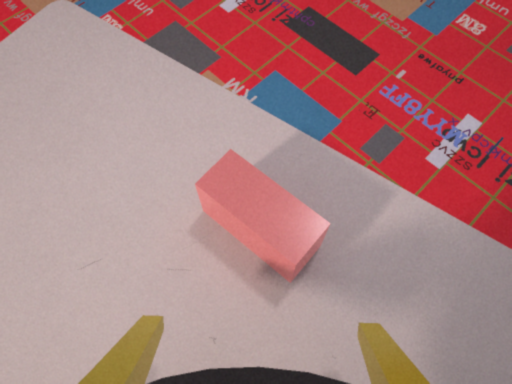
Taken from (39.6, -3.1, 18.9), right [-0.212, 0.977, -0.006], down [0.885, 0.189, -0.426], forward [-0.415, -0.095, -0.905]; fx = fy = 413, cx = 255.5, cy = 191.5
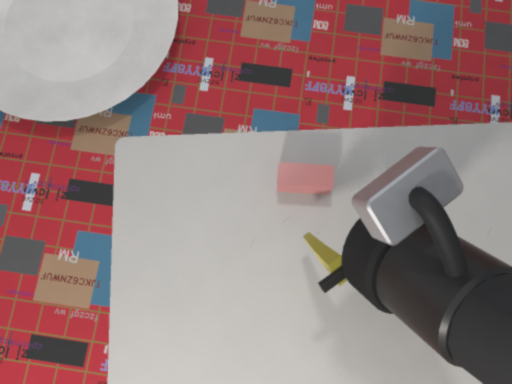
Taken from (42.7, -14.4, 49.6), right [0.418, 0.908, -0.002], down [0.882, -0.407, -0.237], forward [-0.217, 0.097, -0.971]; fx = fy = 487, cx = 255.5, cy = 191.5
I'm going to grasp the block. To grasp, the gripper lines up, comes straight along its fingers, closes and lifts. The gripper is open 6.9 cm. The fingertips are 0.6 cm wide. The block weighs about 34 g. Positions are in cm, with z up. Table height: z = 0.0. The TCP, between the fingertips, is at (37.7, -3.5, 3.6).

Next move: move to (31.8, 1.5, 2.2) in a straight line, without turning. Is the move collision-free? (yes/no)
no
